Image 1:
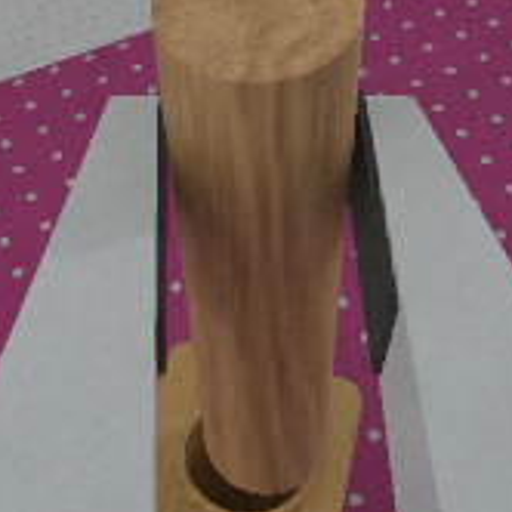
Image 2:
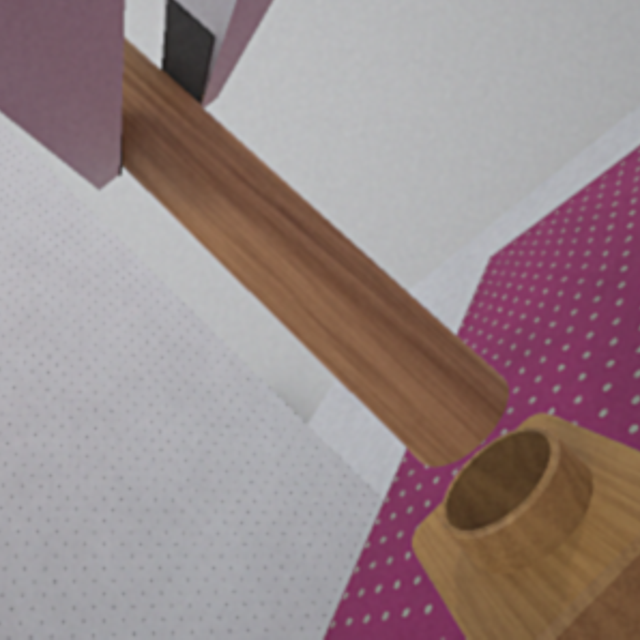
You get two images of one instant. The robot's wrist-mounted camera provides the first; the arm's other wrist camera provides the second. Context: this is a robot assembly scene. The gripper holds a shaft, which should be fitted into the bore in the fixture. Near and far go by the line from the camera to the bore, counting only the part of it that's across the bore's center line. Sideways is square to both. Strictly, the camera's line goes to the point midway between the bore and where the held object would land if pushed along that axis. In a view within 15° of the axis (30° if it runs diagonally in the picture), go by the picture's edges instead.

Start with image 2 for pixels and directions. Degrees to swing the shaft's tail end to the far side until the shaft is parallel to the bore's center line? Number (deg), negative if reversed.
6

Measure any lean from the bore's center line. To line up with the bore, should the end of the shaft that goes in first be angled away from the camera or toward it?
toward

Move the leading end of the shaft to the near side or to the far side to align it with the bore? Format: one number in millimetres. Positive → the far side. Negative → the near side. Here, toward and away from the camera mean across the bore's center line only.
0.2
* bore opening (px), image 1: (246, 454)
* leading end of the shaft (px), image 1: (265, 434)
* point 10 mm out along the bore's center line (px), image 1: (249, 427)
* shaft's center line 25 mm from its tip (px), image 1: (264, 369)
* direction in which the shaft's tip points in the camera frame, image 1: [0.07, 0.61, 0.79]
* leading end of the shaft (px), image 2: (460, 417)
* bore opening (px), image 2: (495, 478)
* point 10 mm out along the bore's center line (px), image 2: (446, 428)
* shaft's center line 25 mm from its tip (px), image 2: (348, 312)
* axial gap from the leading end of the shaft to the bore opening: 9.8 mm
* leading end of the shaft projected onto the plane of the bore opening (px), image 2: (508, 467)
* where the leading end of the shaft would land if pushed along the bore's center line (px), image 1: (262, 461)

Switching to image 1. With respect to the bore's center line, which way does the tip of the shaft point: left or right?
right

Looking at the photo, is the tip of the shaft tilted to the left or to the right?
To the right.
